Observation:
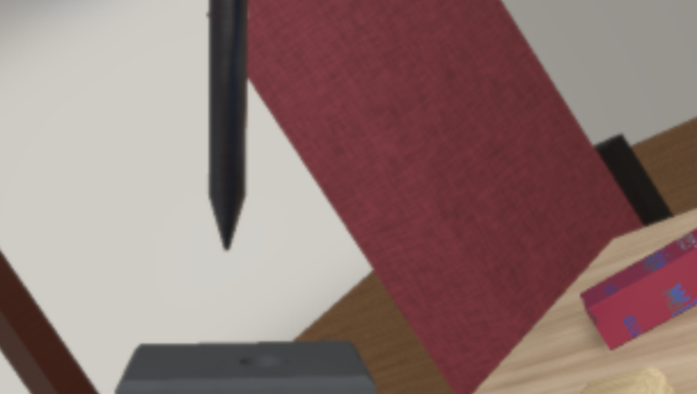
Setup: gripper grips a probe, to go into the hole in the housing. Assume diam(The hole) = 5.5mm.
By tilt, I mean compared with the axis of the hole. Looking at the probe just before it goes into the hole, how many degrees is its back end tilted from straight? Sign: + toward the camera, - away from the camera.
+8°

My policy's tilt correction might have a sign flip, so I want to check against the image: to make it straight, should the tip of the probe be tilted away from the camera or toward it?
The tip should be tilted toward the camera.

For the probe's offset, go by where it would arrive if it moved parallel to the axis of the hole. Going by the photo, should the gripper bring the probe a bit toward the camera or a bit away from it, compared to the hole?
A bit toward the camera, 2.6 mm.

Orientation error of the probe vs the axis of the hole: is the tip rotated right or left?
left

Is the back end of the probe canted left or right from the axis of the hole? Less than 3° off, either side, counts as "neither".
neither
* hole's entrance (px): [263, 361]
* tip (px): [226, 250]
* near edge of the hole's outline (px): [264, 366]
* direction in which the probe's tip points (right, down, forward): [-0.01, 0.97, 0.24]
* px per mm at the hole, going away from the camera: 1.8
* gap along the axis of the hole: 12.4 mm
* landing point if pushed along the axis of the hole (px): [229, 357]
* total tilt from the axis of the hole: 8°
